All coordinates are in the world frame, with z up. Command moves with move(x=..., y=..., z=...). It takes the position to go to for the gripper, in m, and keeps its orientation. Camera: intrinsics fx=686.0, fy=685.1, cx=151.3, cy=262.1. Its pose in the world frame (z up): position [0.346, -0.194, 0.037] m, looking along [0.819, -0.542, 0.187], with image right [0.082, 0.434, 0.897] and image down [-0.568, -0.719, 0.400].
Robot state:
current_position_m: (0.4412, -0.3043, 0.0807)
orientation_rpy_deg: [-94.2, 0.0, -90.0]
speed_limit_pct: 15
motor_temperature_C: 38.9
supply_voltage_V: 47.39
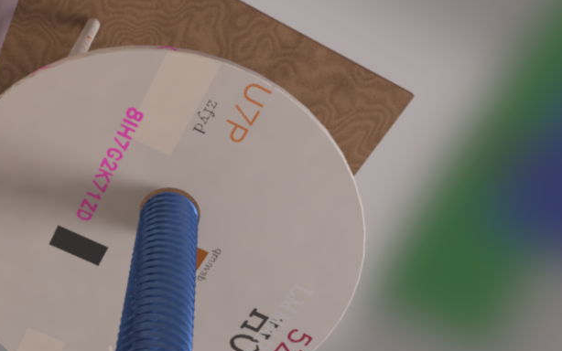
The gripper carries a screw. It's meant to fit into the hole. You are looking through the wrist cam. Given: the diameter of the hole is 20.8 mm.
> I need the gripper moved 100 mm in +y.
move(x=0.4412, y=-0.2043, z=0.0807)

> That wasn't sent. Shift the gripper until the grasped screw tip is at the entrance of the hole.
move(x=0.4423, y=-0.3043, z=0.0807)
